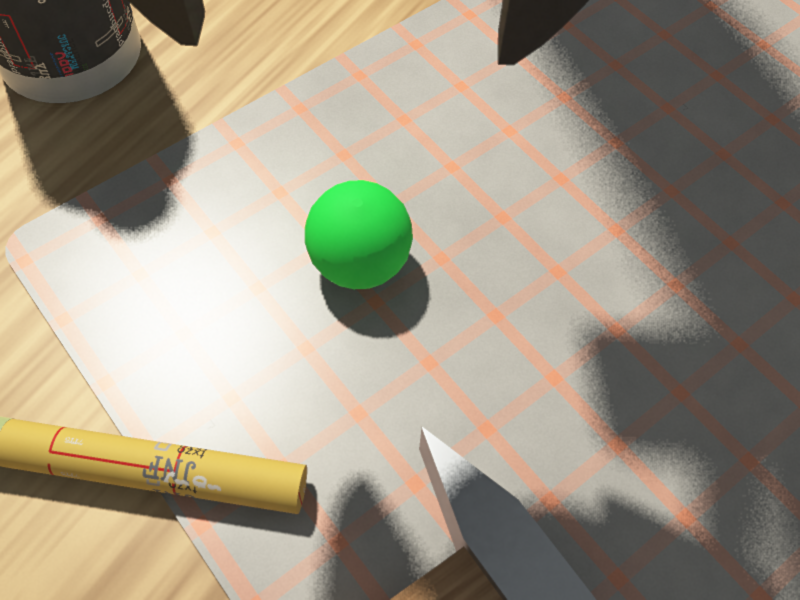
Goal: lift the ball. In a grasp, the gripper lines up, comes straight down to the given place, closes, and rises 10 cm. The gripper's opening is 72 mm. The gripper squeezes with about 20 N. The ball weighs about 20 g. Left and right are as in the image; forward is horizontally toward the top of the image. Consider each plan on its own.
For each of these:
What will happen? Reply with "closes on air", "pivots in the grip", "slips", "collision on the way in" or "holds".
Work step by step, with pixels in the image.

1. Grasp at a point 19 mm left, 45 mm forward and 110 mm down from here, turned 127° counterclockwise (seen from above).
Open fingertips: [265, 110] and [361, 238]
Their height above the table: 24 mm
Way in: a finger hits the ball at [363, 213].
Answer: collision on the way in

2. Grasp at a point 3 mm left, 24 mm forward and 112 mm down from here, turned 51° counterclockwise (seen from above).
Open fingertips: [283, 283] and [418, 166]
Their height above the table: 21 mm
Way in: clear.
The fingers overlap it by 18 mm from their tips.
Width at the pads: 39 mm
Once gripped, the pads press on it about 10° from head-on.
Weight: about 20 g
Center of mass: [358, 234], 4 mm horizontally from the middle of where it's gripped
The pads can hold that.
Answer: holds

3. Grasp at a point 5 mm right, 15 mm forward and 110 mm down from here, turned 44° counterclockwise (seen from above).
Open fingertips: [292, 295] and [445, 189]
Their height above the table: 24 mm
Way in: clear.
The fingers overlap it by 16 mm from their tips.
Width at the pads: 38 mm
Once gripped, the pads press on it about 10° from head-on.
Weight: about 20 g
Center of mass: [358, 234], 7 mm horizontally from the middle of where it's gripped
The pads can hold that.
Answer: holds
